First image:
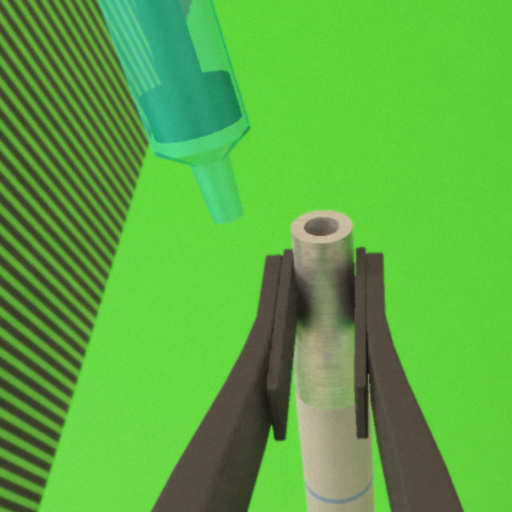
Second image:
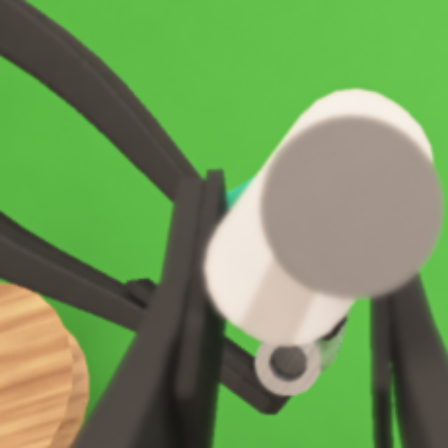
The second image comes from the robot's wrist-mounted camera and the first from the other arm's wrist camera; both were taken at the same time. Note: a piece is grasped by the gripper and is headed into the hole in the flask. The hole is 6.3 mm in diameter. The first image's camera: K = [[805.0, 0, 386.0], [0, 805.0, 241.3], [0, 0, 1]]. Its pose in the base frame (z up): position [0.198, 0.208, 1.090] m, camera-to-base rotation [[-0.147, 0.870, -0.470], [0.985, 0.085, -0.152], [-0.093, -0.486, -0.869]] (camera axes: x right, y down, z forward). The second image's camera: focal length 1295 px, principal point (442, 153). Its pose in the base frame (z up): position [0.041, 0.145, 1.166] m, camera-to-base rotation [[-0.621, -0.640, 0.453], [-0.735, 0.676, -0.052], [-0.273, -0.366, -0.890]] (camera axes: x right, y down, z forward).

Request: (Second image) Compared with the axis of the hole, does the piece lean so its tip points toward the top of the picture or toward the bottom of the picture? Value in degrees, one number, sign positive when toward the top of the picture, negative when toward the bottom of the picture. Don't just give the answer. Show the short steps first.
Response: Tip at (233, 242)
50 mm back along its center line: (286, 226)
If it were straight, that would be at (184, 260)
The difference has a component of 32.8 px toward the top of the picture
At about 8.56 px/mm, that's 32.8 / 8.56 = 3.8 mm
Its tail end leans asin(3.8 / 50) = 4° that way, so its tip points toward the bottom of the picture
Final answer: -4

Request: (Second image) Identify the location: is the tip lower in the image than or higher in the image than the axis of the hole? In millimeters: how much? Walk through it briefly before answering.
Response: Tip at (233, 242), hole at (288, 362)
Gap along the axis ≈ 13.4 mm
Pushed straight in, it lands at (243, 239)
Its miss has a component of 123.9 px toward the top of the picture
Scale that way ≈ 6.08 px/mm
Offset = 123.9 / 6.08 = 20.4 mm
Final answer: higher, 20.4 mm
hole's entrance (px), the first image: (321, 226)
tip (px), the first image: (228, 216)
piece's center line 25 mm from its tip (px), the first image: (173, 49)
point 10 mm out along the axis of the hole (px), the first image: (318, 176)
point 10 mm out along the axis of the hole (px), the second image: (283, 371)
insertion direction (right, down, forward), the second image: [-0.05, 0.03, 1.00]
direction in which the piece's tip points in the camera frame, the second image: [-0.28, 0.10, 0.95]
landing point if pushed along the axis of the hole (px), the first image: (239, 290)
